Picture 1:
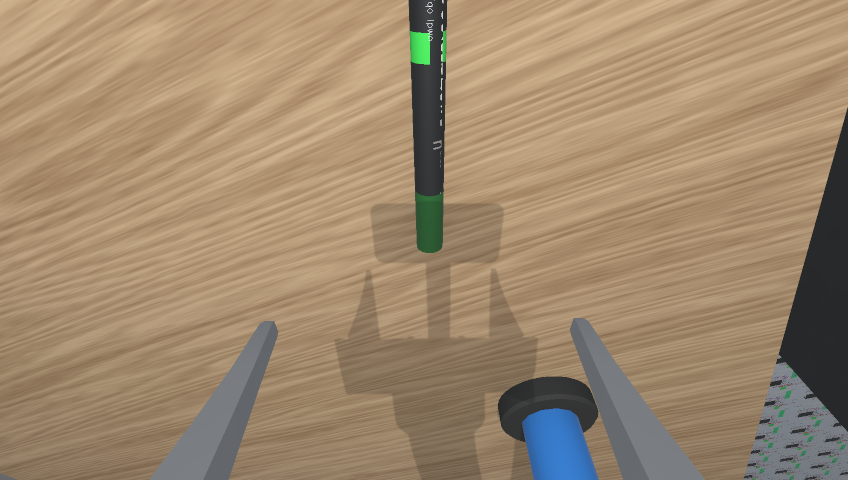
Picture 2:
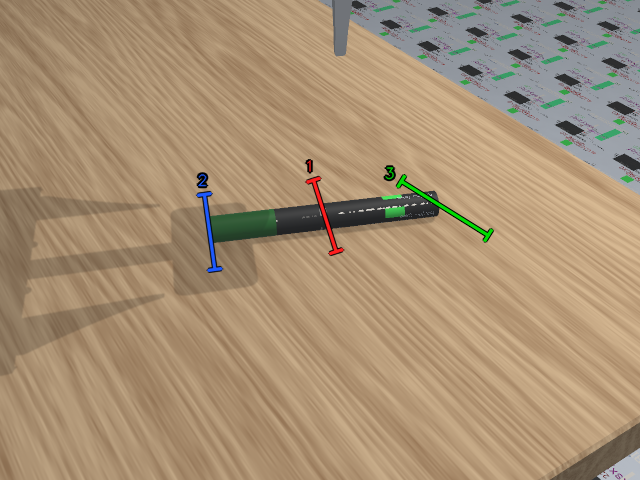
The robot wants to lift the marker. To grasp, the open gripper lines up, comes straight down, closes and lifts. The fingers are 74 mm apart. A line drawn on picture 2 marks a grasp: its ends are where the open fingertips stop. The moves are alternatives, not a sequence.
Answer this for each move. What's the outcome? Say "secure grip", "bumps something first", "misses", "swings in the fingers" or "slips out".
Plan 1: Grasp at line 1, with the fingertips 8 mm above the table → secure grip
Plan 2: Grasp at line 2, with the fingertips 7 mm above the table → secure grip
